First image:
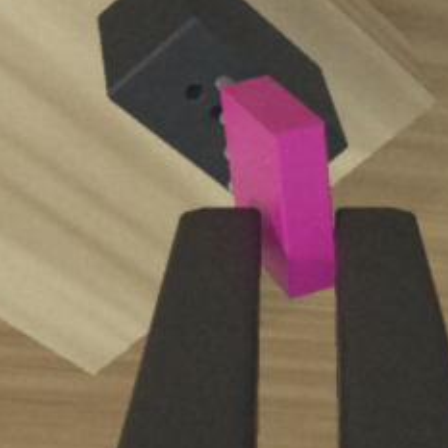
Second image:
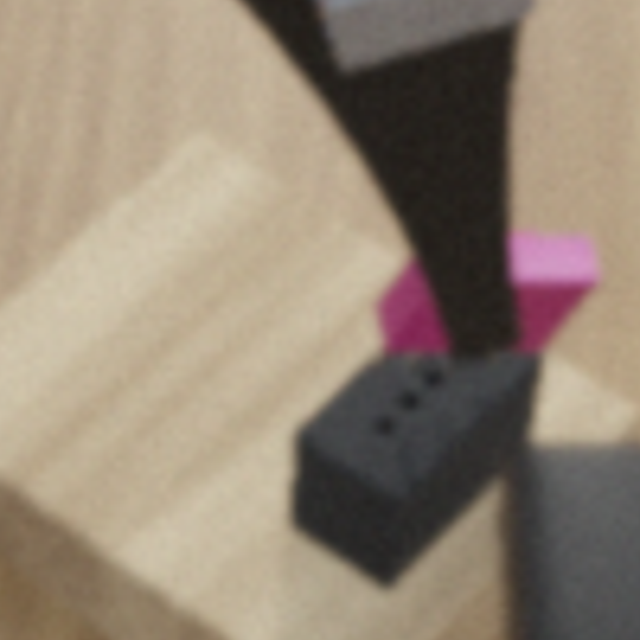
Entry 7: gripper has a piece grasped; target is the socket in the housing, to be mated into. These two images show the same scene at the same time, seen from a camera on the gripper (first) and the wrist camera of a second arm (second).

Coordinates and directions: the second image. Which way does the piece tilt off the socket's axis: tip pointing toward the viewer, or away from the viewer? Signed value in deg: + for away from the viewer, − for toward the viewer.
7
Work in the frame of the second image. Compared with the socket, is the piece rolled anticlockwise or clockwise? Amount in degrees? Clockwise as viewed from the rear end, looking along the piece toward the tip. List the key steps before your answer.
Across its tip, its midline runs from [369, 363] to [490, 364]
Matched to the socket, that would run from [390, 401] to [469, 327]
So it's rolled about 40° clockwise
=> Clockwise, 40°
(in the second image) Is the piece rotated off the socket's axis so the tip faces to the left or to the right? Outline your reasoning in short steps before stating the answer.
Tip at [430, 364]
10 mm back along its center line: [472, 311]
If it were straight, that would be at [438, 292]
The difference has a component of 35.5 px to the right
At about 11.65 px/mm, that's 35.5 / 11.65 = 3.0 mm
Its rear end leans asin(3.0 / 10) = 17° that way, so its tip points to the left
=> Left
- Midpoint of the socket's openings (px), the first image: [232, 123]
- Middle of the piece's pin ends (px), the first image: [229, 134]
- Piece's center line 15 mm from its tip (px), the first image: [286, 192]
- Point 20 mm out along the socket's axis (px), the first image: [266, 260]
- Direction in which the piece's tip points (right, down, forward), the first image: [-0.37, -0.31, 0.88]
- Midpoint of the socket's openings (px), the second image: [421, 389]
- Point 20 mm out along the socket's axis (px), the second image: [437, 245]
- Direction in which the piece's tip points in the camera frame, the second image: [-0.30, 0.50, 0.81]
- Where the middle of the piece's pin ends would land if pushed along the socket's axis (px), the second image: [428, 382]
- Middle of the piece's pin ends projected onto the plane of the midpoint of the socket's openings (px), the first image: [224, 117]
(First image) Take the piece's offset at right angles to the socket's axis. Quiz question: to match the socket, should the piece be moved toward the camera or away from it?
Away from it
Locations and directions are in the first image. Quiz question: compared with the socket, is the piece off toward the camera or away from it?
Toward it
